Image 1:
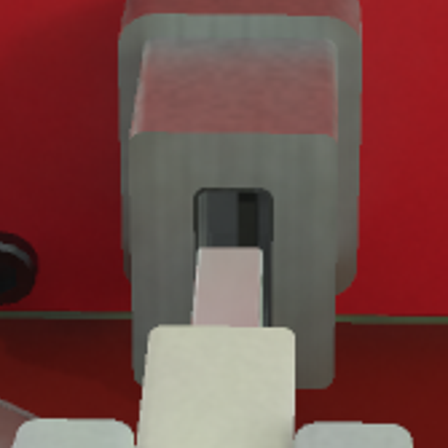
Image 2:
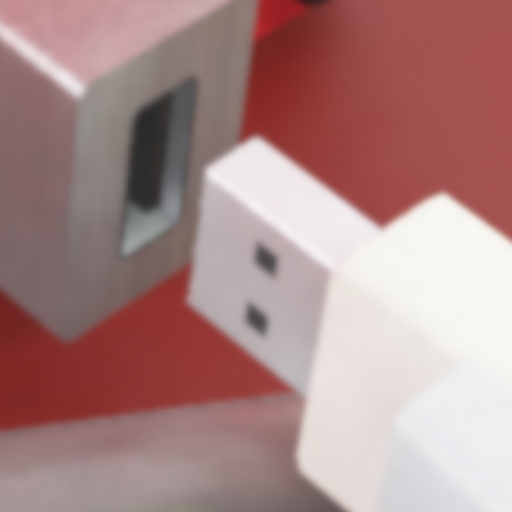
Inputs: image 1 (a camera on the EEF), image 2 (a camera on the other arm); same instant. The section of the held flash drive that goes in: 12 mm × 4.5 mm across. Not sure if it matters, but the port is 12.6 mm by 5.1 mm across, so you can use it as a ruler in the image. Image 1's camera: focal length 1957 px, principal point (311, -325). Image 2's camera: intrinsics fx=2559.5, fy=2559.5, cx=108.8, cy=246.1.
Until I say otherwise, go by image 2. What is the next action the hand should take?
It's lined up and straight, so push it straight in.
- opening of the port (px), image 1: (233, 264)
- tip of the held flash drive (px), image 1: (230, 316)
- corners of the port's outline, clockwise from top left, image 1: (198, 191), (268, 192), (267, 334), (199, 333)
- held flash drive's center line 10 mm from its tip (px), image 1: (224, 416)
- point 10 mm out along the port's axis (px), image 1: (227, 356)
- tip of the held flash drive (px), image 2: (220, 220)
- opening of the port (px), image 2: (157, 169)
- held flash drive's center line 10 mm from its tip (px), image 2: (339, 312)
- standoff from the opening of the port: 5.6 mm
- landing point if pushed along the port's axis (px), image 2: (157, 171)
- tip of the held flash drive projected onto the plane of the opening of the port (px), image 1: (233, 266)
